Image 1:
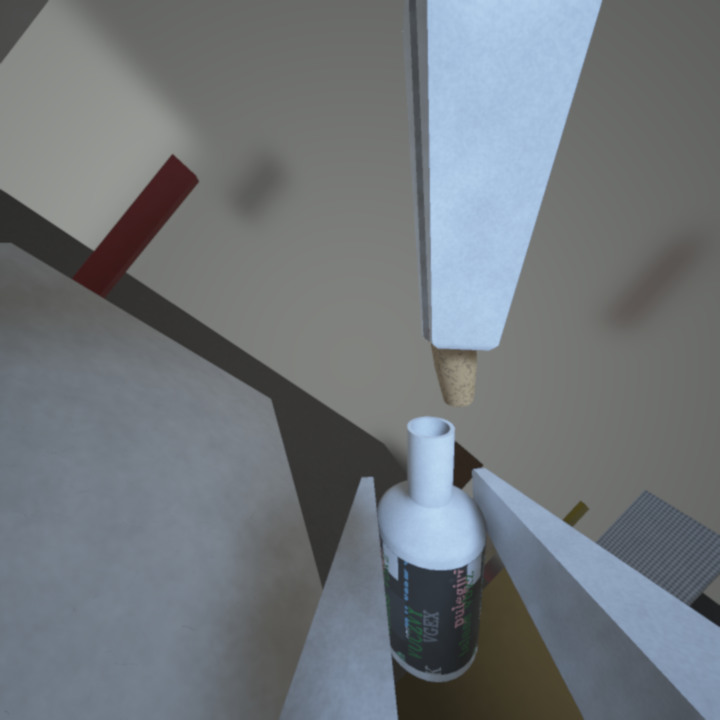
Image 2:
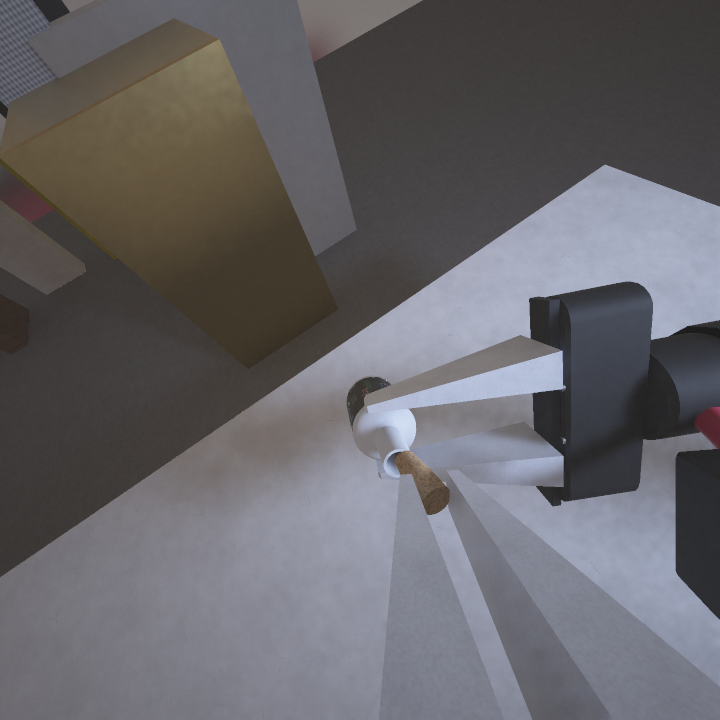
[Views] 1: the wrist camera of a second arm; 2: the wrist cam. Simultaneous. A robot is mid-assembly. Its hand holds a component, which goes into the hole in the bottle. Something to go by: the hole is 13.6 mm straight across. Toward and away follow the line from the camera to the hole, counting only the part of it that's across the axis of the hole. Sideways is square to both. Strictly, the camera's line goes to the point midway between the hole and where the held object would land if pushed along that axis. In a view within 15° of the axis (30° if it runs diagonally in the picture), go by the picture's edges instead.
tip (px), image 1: (458, 398)
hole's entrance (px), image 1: (430, 426)
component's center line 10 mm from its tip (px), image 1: (456, 373)
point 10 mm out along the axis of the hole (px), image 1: (430, 401)
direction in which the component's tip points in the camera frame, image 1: [0.23, 0.86, 0.46]
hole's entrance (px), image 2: (399, 463)
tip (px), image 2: (404, 459)
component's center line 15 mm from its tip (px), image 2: (420, 480)
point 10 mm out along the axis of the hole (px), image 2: (404, 474)
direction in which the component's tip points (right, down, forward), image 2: [-0.33, -0.34, 0.88]
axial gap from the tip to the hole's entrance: 11.2 mm
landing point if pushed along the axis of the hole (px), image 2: (398, 447)
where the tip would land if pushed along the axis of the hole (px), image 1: (457, 427)

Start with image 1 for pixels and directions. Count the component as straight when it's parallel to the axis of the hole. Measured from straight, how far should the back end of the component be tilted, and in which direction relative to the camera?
14.6°, away from the camera

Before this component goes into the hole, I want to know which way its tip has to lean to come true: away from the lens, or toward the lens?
Toward the lens

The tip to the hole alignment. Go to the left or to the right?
left

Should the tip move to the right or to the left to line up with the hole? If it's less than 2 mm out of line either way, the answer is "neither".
left

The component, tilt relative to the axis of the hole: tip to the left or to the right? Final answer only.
right

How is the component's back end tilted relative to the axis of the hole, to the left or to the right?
left

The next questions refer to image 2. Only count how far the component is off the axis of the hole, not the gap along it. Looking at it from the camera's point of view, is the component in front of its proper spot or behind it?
front

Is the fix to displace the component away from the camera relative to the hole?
Yes
